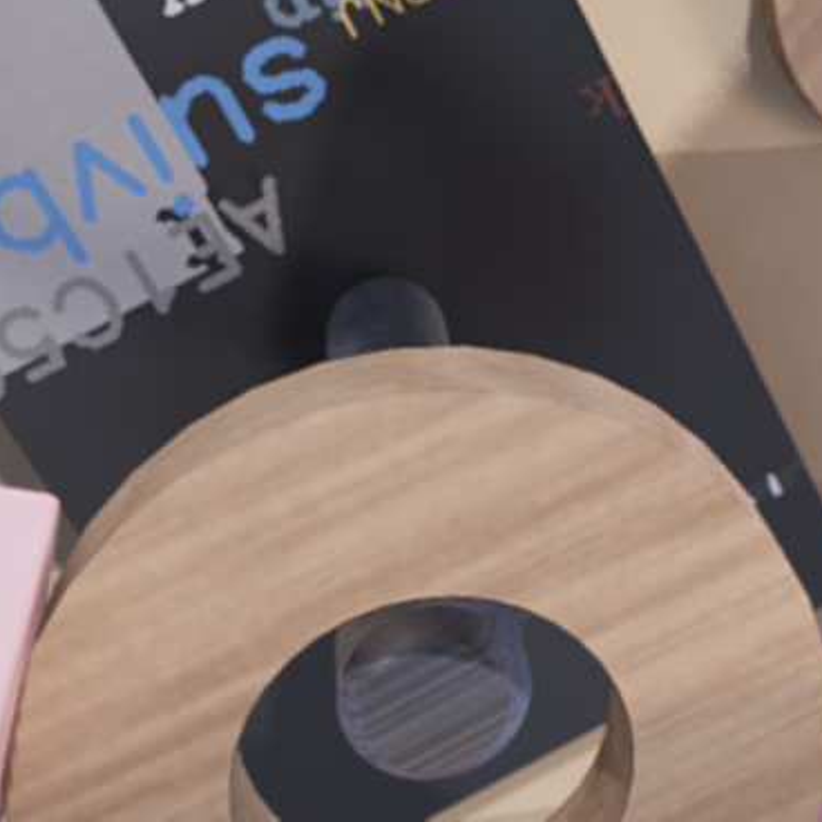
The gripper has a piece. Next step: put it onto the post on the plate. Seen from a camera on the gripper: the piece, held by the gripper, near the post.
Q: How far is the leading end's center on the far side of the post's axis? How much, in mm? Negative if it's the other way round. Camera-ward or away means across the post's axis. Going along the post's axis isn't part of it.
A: -1.0
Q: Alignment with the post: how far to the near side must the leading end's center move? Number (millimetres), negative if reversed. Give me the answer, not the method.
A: -1.0
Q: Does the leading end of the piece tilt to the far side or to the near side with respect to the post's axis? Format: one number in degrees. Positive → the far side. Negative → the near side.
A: 0
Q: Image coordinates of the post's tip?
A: [437, 708]
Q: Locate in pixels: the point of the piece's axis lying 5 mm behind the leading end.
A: [434, 767]
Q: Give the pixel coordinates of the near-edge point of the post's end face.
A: [428, 643]
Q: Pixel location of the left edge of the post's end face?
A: [363, 721]
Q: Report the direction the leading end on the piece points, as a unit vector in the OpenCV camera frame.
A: [-0.16, -0.23, 0.96]
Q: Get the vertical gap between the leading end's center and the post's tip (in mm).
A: 1.2
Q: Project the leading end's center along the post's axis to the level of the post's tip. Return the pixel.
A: [425, 693]
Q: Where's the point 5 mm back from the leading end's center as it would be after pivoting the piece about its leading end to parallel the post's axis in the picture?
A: [434, 767]
